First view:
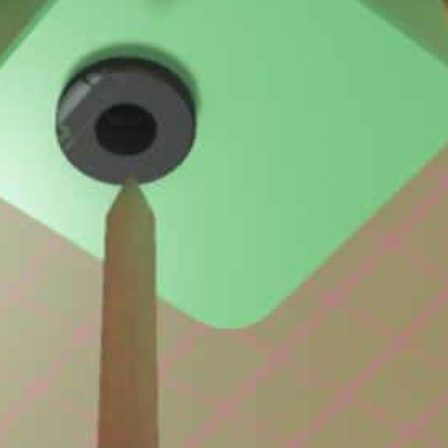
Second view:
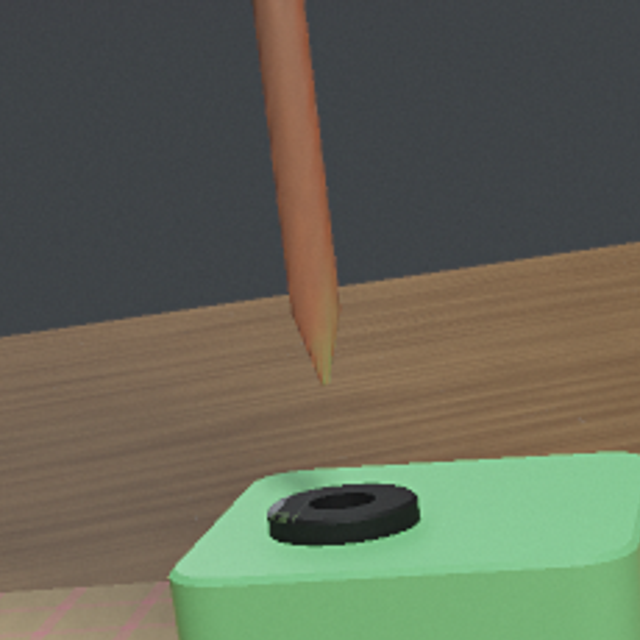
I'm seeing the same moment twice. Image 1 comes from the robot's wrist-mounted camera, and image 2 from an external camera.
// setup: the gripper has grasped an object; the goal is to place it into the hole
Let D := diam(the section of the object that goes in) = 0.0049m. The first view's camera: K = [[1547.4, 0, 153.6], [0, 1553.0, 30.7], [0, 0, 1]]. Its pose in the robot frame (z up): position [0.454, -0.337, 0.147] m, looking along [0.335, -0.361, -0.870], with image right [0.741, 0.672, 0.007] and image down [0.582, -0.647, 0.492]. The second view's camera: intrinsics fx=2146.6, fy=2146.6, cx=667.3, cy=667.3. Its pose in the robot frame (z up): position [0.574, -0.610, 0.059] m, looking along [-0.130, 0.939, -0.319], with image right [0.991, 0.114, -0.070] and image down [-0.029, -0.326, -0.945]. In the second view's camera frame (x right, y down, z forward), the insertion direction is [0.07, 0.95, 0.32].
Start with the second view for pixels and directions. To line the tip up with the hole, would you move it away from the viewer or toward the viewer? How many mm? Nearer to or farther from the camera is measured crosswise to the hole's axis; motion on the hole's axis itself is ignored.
2.0 mm toward
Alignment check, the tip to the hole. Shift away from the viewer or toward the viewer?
toward
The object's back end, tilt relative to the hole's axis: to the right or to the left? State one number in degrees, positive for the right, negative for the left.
0
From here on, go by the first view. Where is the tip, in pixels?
(130,177)
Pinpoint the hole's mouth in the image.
(125,129)
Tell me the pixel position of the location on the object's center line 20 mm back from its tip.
(129,307)
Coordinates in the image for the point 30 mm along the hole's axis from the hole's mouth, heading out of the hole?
(122,312)
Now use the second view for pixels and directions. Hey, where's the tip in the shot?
(325,384)
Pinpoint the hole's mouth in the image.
(342,501)
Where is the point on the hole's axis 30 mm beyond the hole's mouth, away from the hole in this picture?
(305,198)
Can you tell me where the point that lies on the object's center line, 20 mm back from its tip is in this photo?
(300,180)
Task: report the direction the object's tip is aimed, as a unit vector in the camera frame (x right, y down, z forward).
[0.07, 0.95, 0.32]
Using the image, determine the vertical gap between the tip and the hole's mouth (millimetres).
11.6
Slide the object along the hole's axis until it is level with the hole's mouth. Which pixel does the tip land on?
(338,496)
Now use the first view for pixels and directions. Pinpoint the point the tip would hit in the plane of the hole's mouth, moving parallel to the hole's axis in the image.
(131,114)
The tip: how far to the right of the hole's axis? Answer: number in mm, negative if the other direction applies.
0.6
